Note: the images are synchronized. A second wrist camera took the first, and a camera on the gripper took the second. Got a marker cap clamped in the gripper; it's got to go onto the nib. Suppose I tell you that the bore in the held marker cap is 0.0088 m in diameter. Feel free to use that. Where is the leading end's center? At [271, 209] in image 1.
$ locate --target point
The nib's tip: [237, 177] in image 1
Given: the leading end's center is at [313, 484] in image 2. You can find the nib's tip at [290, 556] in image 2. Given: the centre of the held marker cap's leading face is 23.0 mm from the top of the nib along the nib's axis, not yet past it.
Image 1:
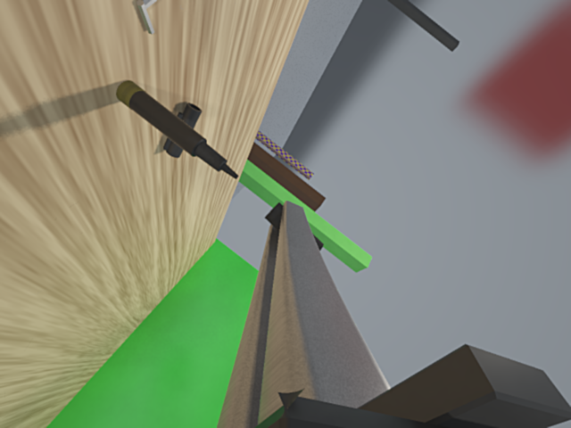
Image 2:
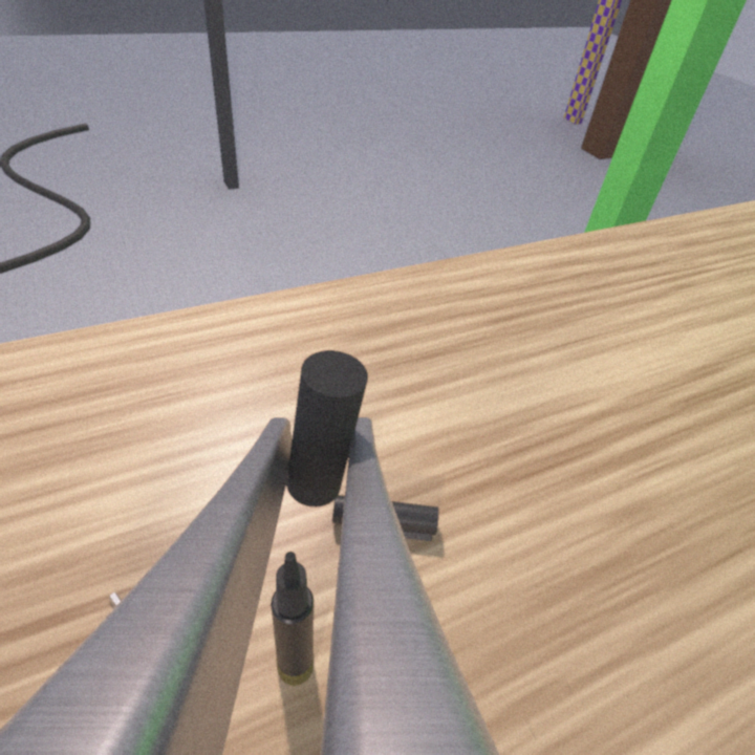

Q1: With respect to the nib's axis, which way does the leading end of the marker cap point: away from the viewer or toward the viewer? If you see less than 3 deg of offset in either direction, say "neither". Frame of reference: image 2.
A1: neither
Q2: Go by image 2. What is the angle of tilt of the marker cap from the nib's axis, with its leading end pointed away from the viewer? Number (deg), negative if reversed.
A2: 1
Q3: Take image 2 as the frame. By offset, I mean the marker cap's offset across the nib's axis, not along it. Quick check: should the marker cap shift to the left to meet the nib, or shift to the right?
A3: It should shift to the left.
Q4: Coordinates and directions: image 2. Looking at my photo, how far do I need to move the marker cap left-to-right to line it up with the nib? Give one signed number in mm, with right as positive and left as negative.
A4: -5.3 mm
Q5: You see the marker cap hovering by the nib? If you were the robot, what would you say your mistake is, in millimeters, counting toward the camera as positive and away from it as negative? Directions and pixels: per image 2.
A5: -3.2 mm
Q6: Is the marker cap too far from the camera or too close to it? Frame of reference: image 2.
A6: Too far from the camera, by 3.2 mm.
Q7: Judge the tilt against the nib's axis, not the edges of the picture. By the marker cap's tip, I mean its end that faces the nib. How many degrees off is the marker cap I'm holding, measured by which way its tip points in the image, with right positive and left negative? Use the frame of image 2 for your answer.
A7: -6°
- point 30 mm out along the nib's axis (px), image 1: [285, 214]
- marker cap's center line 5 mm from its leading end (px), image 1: [278, 216]
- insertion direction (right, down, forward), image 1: [-0.79, -0.61, -0.01]
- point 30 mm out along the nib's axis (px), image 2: [286, 477]
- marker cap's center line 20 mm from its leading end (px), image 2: [325, 420]
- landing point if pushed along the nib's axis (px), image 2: [313, 542]
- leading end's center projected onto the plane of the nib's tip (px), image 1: [236, 182]
